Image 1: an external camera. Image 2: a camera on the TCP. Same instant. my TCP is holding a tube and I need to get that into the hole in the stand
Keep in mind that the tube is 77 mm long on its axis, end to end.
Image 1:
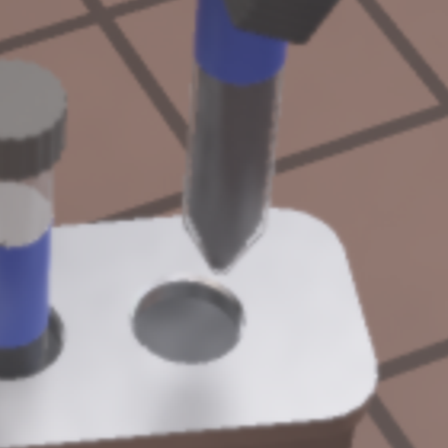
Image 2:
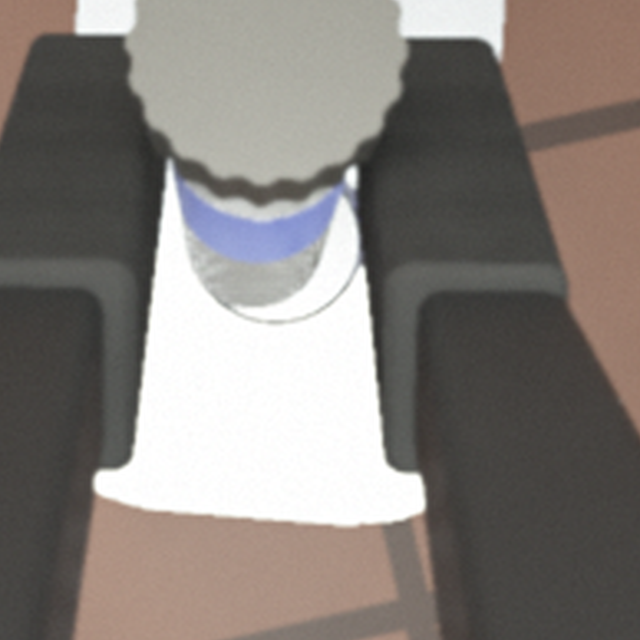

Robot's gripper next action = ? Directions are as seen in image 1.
Move the tube 3.5 mm left. Then slide it straight in.
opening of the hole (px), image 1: (187, 318)
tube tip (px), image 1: (220, 267)
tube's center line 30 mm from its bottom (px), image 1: (235, 100)
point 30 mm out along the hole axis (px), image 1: (202, 158)
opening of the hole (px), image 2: (275, 234)
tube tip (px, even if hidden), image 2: (253, 255)
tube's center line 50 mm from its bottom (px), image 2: (260, 145)
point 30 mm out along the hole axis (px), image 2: (284, 182)
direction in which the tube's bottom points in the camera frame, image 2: [0.00, 0.19, 0.98]
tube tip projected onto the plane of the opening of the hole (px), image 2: (251, 271)
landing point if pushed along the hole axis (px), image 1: (214, 326)
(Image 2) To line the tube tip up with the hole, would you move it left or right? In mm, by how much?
right, 2.0 mm
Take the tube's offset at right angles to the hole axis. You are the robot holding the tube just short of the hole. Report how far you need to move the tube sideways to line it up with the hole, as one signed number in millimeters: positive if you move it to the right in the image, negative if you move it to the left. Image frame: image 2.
+2.0 mm
